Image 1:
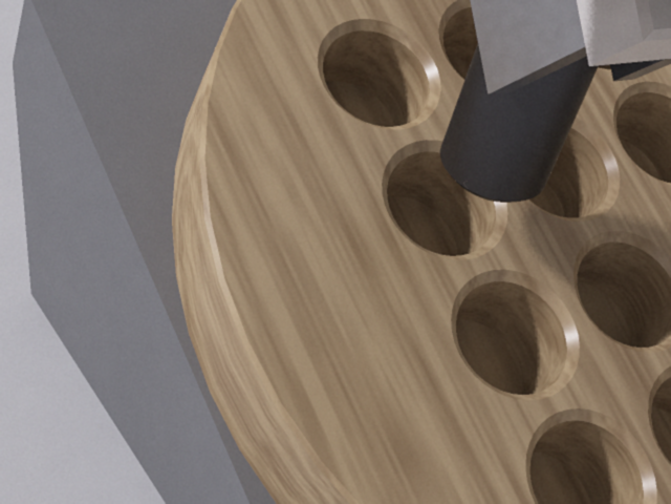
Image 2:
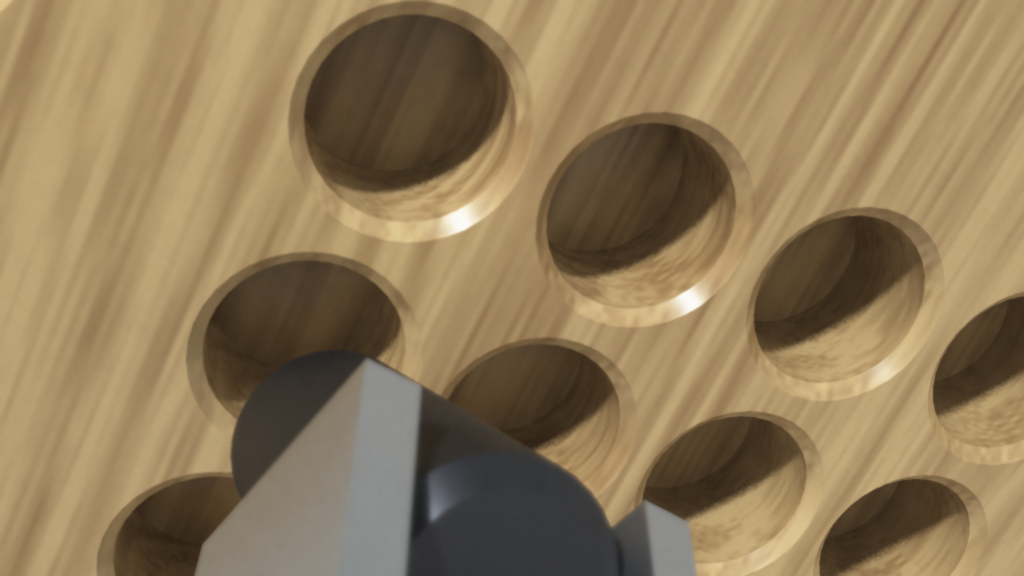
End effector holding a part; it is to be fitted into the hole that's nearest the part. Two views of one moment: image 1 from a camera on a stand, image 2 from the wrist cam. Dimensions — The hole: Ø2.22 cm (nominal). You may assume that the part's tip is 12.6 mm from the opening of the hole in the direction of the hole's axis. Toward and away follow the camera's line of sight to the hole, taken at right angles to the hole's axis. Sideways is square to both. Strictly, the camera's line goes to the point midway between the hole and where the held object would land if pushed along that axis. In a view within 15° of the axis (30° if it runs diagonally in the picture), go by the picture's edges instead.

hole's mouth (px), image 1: [445, 198]
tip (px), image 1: [490, 172]
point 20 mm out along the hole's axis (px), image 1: [491, 143]
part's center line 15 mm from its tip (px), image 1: [517, 105]
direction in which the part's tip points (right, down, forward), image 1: [-0.22, 0.72, 0.66]
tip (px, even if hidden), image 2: [326, 443]
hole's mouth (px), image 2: [306, 359]
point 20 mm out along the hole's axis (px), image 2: [317, 456]
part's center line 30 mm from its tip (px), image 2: [424, 535]
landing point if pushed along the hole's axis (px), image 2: [318, 383]
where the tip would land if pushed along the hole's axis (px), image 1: [461, 206]

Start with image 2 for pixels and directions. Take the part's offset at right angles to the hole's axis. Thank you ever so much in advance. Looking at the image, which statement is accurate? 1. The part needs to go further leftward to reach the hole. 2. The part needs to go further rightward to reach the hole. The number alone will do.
1

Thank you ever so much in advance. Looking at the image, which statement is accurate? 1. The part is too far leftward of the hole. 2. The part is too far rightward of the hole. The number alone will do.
2

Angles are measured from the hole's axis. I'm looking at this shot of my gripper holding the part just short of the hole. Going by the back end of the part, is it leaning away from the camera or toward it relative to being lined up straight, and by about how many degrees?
Toward the camera, 15°

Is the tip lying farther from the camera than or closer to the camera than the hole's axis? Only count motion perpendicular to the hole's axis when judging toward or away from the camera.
farther
